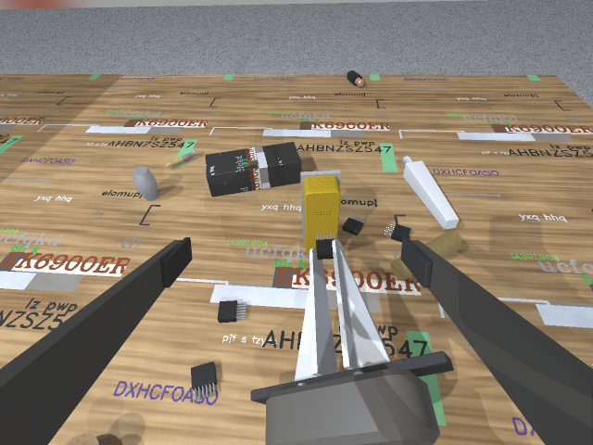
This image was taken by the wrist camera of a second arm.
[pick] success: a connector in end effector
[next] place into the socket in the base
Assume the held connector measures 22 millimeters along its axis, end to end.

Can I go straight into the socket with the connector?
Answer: Yes. It's lined up and straight, so guide it straight in.
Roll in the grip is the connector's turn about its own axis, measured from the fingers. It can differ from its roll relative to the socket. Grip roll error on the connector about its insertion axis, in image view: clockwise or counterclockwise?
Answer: clockwise
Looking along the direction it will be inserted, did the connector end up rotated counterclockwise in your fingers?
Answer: No
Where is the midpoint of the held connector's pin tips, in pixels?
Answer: [325, 234]
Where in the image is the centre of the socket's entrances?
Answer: [322, 213]
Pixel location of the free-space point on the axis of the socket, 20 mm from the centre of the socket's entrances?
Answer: [324, 231]
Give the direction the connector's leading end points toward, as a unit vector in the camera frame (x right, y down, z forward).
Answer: [-0.04, -0.71, 0.71]
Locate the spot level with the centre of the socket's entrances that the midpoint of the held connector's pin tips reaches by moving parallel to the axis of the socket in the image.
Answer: [322, 213]
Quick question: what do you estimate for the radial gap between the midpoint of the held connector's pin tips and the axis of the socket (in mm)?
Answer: 0.0 mm
